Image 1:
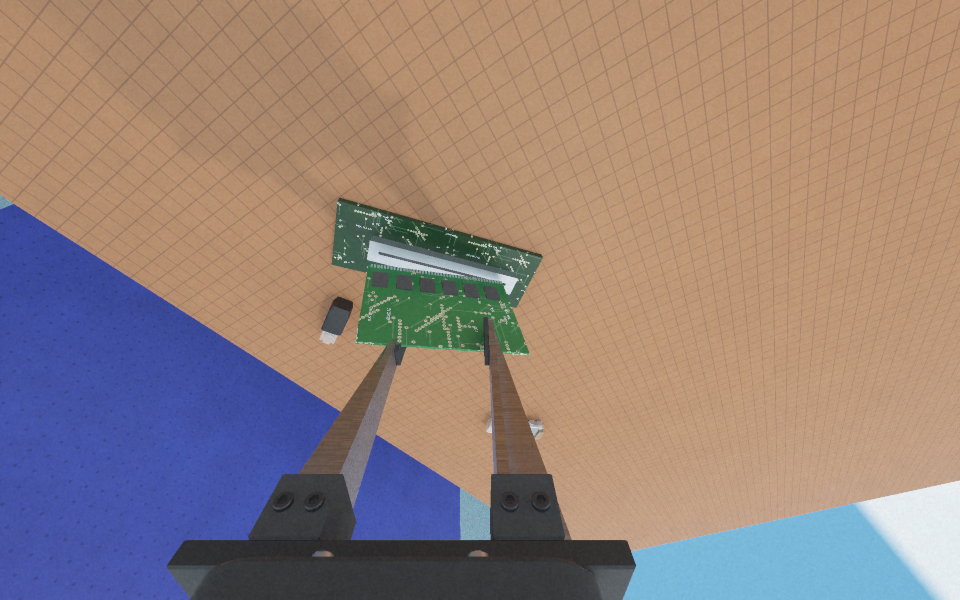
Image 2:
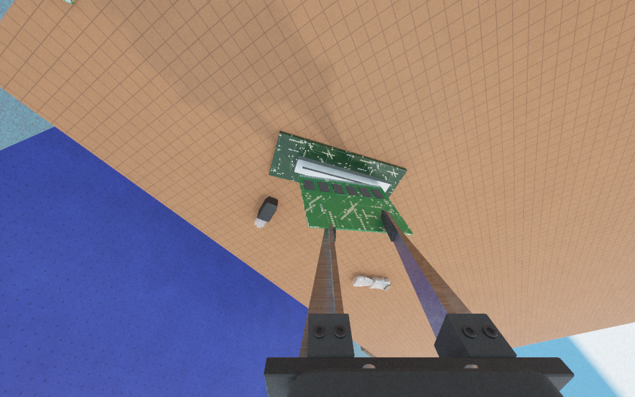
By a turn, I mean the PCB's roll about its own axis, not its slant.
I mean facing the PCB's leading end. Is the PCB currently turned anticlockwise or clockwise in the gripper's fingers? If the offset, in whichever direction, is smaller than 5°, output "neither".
anticlockwise

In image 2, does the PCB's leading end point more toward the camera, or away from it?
away

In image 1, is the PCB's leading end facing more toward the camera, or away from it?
away

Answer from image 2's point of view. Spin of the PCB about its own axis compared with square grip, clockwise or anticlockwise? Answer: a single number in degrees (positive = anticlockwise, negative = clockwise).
-15

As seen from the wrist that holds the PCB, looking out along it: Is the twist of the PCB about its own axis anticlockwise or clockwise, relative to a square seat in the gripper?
clockwise

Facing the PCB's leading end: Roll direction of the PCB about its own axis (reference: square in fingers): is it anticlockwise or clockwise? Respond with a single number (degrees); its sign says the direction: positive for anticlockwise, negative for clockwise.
15
